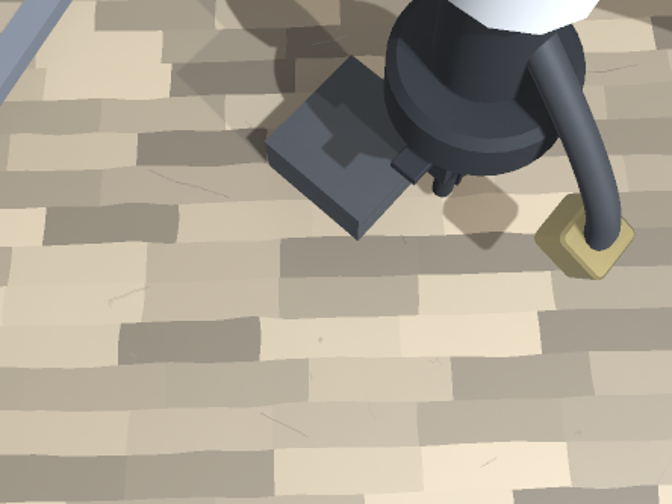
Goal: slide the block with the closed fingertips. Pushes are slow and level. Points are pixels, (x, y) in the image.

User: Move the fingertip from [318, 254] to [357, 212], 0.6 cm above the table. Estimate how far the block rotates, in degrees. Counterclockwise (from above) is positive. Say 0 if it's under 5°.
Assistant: 18
